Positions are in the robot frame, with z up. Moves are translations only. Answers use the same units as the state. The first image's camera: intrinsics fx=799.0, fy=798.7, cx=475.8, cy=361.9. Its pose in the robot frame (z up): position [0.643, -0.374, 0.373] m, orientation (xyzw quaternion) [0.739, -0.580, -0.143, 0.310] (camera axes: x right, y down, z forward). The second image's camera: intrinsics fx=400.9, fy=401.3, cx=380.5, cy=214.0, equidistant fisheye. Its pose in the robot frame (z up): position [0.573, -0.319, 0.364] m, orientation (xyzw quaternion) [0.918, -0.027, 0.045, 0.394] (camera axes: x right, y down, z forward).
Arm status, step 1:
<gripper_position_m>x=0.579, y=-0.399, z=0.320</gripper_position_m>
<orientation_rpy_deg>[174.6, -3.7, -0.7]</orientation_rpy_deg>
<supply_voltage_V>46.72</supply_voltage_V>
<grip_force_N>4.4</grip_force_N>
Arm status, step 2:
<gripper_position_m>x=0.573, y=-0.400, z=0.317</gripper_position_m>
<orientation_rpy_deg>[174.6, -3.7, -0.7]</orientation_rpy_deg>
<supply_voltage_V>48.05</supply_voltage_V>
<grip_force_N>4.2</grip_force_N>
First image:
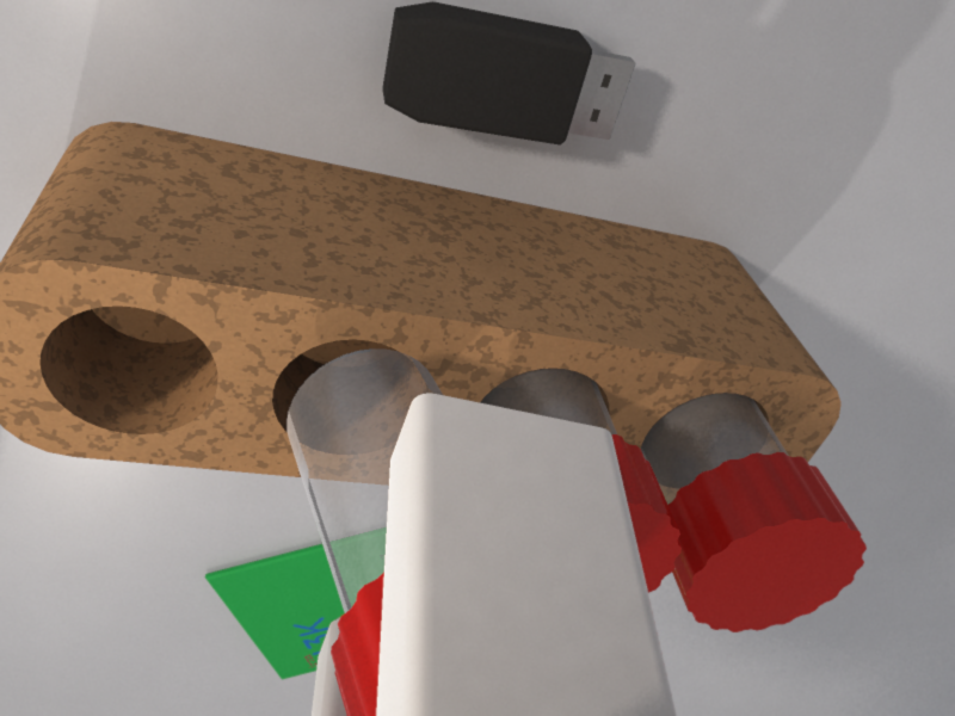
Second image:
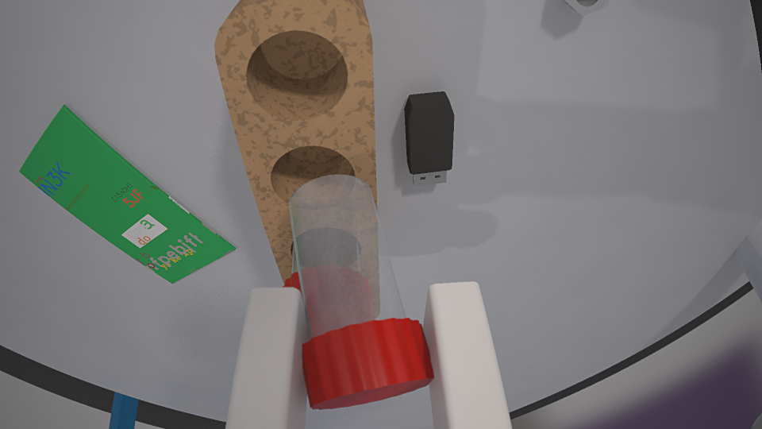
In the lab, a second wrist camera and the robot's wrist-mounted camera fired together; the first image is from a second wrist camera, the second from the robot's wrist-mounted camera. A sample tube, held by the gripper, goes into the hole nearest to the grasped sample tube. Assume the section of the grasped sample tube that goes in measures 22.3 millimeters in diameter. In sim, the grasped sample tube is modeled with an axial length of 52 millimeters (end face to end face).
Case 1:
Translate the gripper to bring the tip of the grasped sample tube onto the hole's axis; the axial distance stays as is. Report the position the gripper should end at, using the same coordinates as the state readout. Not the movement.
x=0.568, y=-0.399, z=0.317

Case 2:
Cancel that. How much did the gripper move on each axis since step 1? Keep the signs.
x=-0.006, y=-0.001, z=-0.003

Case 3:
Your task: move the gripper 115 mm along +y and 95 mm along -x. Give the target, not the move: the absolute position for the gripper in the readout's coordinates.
x=0.478, y=-0.285, z=0.317
